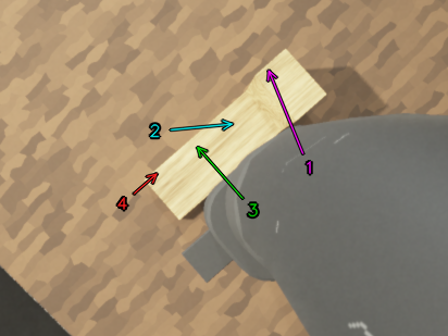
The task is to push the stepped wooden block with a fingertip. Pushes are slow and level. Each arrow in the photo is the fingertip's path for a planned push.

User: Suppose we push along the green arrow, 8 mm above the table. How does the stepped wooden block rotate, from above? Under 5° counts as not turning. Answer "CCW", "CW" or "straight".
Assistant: CW
